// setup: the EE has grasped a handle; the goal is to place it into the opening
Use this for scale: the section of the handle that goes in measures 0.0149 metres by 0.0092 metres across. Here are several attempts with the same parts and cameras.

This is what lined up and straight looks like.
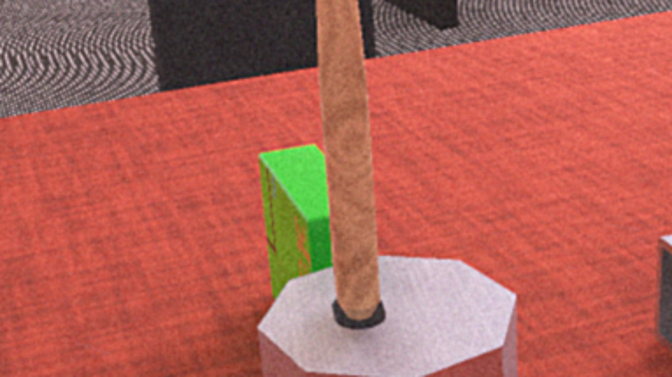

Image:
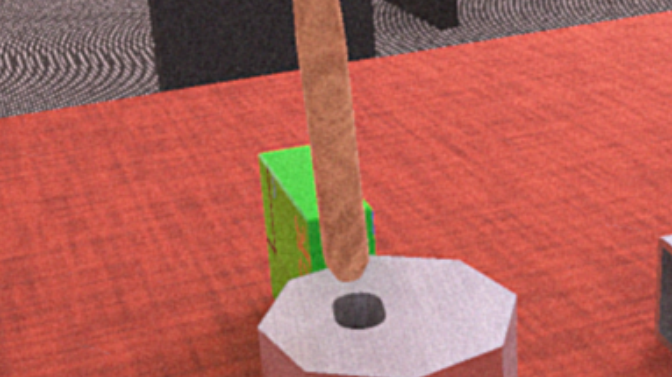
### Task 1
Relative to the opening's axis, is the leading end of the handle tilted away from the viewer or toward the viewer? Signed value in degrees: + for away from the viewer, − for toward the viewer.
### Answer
0.1
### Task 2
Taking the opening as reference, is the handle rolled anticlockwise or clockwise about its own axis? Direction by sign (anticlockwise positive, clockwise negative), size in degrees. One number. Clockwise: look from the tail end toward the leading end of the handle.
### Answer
-0.2
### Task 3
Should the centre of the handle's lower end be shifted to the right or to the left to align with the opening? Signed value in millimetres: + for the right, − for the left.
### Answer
1.7
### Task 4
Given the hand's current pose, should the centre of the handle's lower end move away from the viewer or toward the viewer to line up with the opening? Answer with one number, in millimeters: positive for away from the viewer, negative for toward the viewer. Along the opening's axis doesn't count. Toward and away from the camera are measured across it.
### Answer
1.6
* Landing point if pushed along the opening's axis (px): (351, 314)
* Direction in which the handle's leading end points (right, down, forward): [0.09, 0.92, 0.37]
